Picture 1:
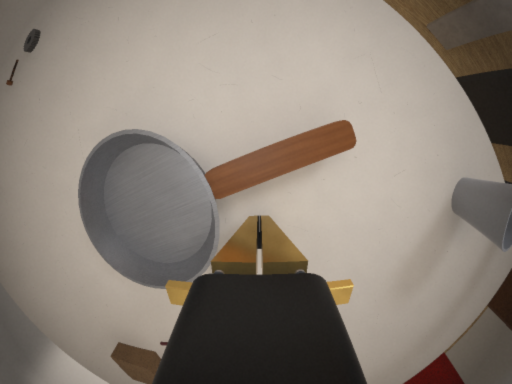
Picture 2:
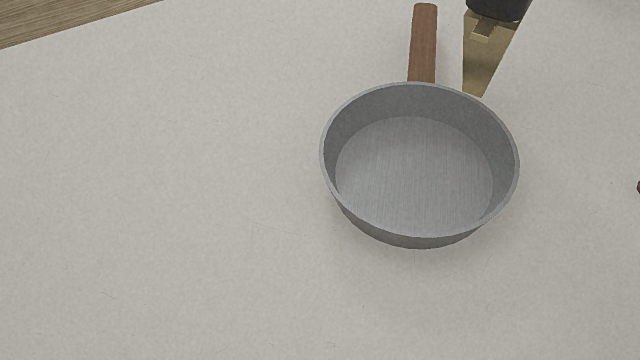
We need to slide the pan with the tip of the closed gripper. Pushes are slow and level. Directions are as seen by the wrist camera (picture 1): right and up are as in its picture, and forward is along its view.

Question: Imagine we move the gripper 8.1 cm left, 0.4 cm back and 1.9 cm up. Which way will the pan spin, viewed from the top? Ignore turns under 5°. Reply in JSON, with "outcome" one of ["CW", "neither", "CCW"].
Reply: {"outcome": "CCW"}

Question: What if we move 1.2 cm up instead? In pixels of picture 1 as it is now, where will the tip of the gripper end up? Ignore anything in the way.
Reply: (259, 210)

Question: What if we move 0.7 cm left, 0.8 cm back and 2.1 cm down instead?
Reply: (250, 251)
